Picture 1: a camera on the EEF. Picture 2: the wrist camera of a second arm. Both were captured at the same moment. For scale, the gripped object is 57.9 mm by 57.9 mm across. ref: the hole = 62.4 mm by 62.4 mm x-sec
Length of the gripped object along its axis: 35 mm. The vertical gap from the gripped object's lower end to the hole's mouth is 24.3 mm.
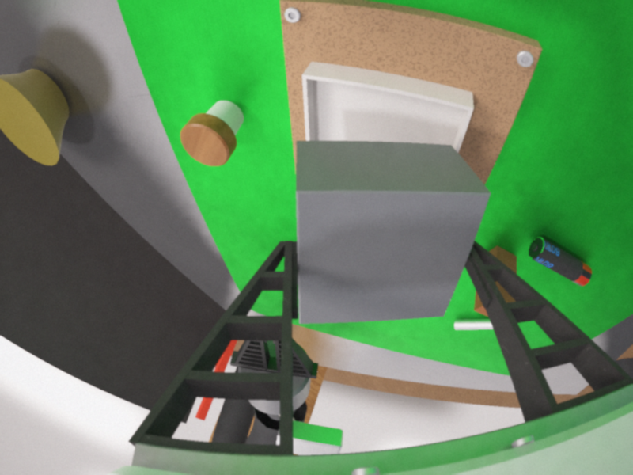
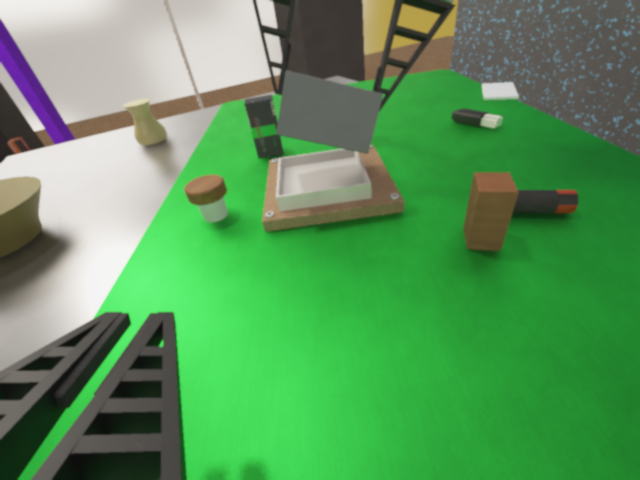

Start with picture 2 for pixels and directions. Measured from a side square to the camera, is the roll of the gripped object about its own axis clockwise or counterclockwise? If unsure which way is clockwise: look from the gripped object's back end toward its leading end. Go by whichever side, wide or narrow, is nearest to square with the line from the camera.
counterclockwise

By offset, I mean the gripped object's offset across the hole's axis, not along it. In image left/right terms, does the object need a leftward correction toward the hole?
Yes

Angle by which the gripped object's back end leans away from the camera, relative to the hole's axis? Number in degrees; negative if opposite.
+19

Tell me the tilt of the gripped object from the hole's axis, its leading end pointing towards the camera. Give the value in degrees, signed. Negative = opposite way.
+19

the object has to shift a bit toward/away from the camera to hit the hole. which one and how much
away, 8.0 mm

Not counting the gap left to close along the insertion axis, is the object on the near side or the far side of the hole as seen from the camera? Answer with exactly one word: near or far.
near
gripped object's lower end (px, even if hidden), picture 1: (369, 207)
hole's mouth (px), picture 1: (378, 152)
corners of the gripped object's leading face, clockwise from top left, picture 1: (298, 141), (448, 145), (421, 257), (299, 260)
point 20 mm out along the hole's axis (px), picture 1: (369, 185)
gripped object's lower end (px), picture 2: (319, 142)
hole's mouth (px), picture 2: (319, 169)
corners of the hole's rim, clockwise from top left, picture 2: (280, 158), (353, 147), (368, 182), (278, 195)
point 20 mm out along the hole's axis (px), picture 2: (316, 144)
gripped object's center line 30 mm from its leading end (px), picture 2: (328, 95)
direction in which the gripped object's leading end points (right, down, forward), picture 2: [-0.20, 0.92, 0.33]
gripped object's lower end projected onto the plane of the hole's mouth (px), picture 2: (323, 173)
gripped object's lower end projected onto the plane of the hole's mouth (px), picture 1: (380, 166)
